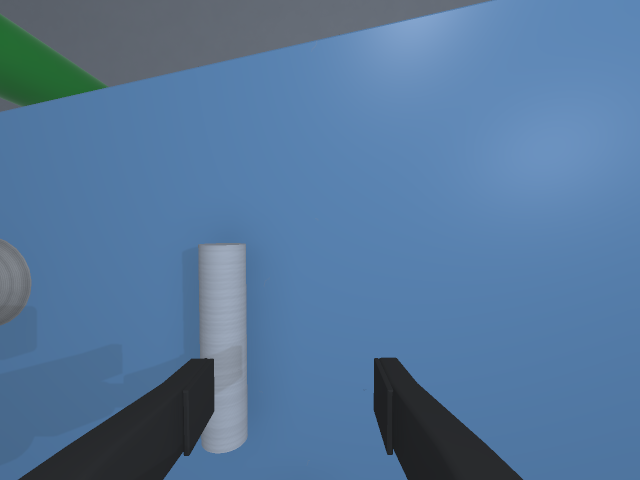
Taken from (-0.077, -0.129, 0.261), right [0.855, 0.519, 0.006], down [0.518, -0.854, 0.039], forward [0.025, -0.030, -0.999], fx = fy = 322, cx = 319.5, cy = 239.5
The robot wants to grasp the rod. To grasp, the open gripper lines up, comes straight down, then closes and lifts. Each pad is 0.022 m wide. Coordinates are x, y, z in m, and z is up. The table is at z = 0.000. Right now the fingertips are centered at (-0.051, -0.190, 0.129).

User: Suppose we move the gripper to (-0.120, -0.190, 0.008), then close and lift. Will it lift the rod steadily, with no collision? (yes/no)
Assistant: yes
